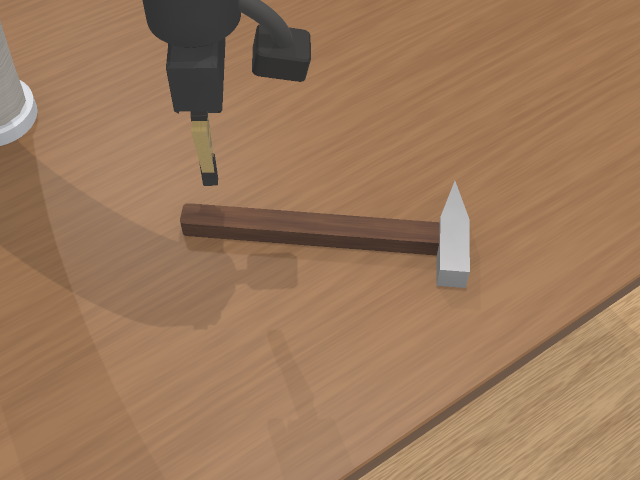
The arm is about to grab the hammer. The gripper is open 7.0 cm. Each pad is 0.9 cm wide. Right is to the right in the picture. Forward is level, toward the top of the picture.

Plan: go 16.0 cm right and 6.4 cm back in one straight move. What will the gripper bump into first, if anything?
Nothing
